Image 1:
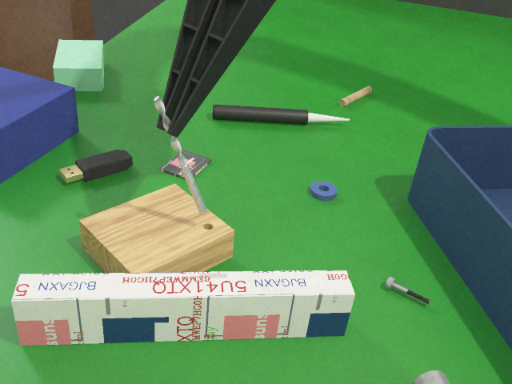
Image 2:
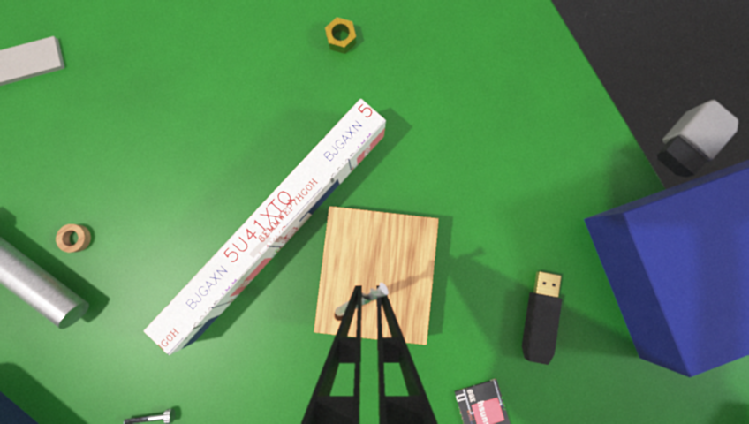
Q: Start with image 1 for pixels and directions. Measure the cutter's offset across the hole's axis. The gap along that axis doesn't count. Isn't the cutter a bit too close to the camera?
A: Yes
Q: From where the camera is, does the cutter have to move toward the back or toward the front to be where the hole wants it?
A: back
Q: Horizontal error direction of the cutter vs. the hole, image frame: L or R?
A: L
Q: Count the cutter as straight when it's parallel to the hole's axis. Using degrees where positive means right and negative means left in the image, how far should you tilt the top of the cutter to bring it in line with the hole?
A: 21°
